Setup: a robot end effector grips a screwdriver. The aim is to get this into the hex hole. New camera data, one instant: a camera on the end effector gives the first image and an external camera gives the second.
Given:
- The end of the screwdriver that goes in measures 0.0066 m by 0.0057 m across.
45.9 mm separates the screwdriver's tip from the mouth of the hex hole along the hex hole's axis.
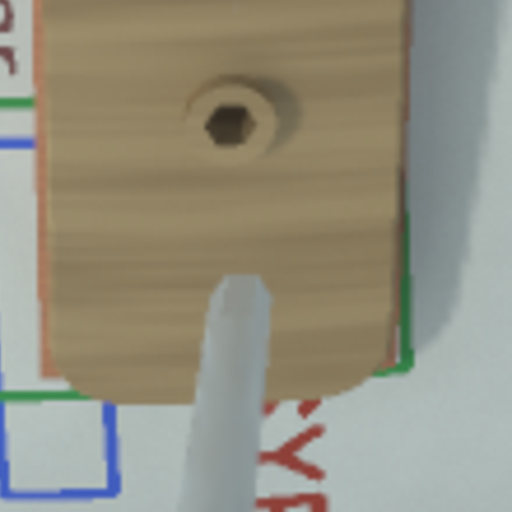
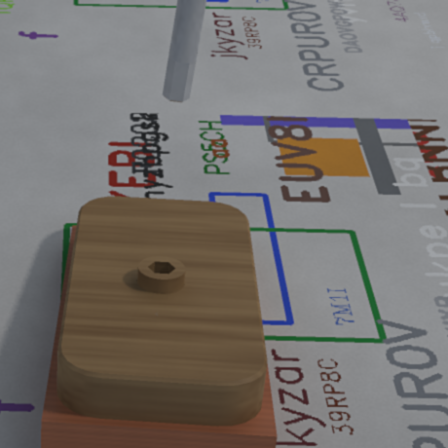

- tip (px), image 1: (241, 295)
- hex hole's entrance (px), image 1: (230, 125)
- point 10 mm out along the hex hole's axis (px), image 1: (233, 156)
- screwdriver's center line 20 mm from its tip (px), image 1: (230, 387)
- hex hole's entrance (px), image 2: (161, 267)
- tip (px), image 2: (175, 97)
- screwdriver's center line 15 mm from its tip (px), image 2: (185, 37)
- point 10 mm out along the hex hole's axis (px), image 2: (164, 233)
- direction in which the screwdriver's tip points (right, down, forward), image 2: [-0.11, 0.85, 0.52]
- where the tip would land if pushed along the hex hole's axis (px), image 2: (163, 266)
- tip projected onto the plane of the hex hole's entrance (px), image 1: (228, 131)

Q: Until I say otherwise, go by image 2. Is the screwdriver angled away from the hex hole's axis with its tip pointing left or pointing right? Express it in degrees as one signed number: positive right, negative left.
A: -5

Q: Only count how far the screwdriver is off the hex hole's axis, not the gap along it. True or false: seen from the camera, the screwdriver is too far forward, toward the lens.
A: False

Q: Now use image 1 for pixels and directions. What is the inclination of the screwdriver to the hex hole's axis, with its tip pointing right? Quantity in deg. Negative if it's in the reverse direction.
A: 5

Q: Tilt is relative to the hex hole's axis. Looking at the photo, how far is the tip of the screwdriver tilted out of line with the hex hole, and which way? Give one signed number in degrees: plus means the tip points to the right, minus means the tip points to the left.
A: 5°
